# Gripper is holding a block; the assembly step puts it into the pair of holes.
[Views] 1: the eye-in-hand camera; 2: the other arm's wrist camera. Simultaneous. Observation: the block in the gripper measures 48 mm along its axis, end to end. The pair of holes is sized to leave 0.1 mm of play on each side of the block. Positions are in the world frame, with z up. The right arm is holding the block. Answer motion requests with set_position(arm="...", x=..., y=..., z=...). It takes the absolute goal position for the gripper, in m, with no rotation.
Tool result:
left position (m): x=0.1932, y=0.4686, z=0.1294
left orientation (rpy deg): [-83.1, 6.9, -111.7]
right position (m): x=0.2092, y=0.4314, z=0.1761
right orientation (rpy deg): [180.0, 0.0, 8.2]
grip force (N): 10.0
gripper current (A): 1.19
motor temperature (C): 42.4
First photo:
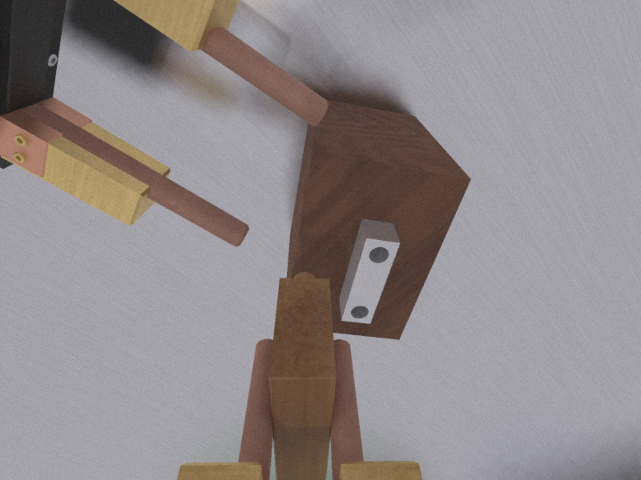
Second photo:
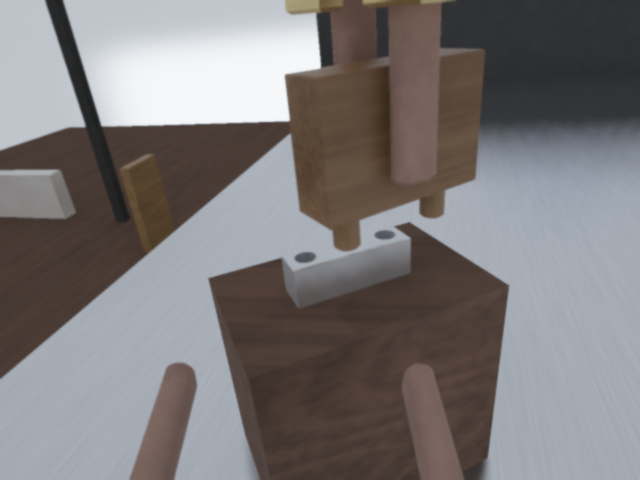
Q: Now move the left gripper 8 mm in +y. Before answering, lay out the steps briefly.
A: Now at x=0.1932, y=0.4686, z=0.1294
Move by x=0.0000, y=0.0080, z=0.0000
x: 0.1932 + 0.0000 = 0.1932
y: 0.4686 + 0.0080 = 0.4766
z: 0.1294 + 0.0000 = 0.1294
=> set_position(arm="left", x=0.1932, y=0.4766, z=0.1294)

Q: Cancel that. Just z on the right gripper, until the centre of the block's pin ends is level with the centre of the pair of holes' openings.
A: set_position(arm="right", x=0.2092, y=0.4314, z=0.1588)
